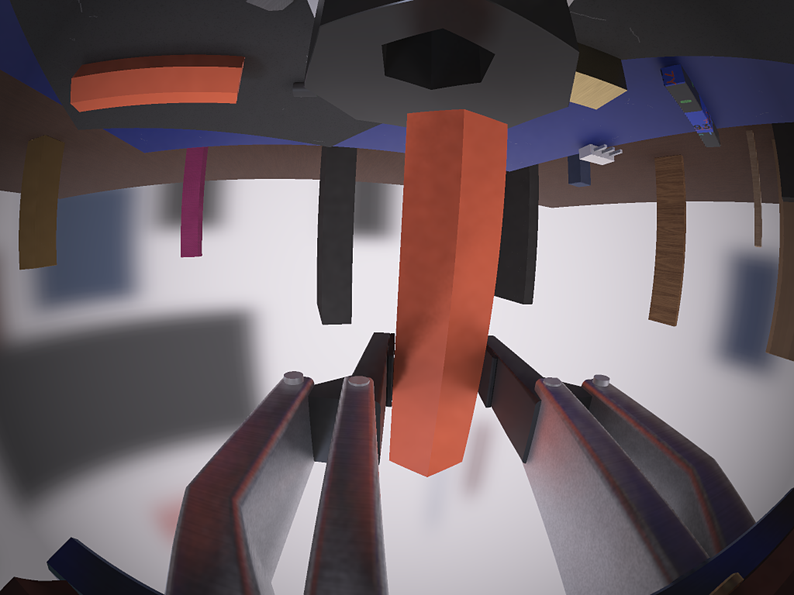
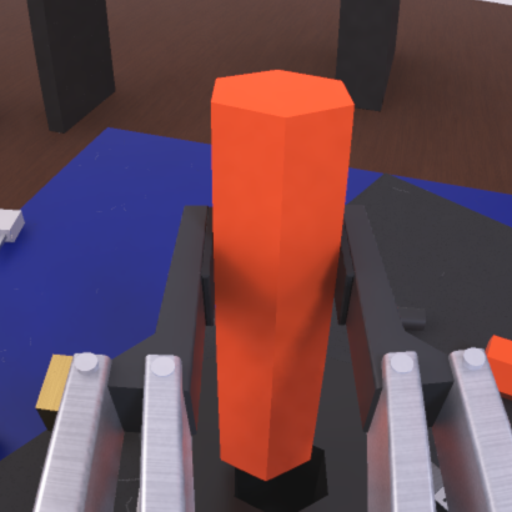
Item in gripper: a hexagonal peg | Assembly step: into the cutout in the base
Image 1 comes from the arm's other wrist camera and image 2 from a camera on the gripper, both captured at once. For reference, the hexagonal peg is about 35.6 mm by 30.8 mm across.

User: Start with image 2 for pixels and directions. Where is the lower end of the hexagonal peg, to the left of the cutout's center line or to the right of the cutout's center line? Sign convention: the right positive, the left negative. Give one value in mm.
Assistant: -6.6
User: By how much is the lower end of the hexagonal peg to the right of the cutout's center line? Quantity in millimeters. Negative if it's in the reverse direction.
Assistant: -6.6
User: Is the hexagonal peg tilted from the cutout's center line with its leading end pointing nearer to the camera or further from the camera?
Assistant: nearer
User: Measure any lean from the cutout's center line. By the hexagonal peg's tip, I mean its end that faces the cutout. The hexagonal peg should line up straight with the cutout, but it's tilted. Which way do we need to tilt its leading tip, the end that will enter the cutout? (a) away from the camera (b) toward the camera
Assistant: a
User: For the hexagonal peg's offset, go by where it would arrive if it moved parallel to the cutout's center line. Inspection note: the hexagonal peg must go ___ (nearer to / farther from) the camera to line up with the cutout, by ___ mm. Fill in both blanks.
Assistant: Nearer to, 2.9 mm
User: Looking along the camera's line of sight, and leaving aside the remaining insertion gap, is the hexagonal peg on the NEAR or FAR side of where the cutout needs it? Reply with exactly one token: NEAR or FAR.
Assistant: FAR
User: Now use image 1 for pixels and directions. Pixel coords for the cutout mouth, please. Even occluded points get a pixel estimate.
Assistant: x=436, y=63
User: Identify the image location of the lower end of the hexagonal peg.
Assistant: x=454, y=124
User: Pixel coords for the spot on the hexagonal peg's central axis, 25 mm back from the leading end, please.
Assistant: x=450, y=198
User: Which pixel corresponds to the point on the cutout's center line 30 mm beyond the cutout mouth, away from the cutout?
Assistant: x=435, y=142
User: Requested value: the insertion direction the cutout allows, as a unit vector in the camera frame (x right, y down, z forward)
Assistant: [0.04, -0.99, -0.16]
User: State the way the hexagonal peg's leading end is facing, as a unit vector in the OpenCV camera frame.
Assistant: [0.05, -0.96, -0.28]
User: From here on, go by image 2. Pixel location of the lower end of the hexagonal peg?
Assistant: x=265, y=440
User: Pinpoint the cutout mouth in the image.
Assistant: x=280, y=473
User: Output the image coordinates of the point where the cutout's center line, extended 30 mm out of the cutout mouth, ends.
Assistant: x=284, y=437
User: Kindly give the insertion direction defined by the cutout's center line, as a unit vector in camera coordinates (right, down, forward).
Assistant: [0.00, 0.85, 0.52]
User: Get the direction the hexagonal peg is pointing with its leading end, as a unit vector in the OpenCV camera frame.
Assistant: [-0.02, 0.91, 0.41]
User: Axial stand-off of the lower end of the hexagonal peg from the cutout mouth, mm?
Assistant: 22.0 mm
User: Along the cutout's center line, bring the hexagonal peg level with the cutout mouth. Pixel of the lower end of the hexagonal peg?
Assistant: x=264, y=466
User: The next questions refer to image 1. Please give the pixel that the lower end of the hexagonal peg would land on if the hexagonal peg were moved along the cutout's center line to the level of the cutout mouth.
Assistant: x=453, y=70
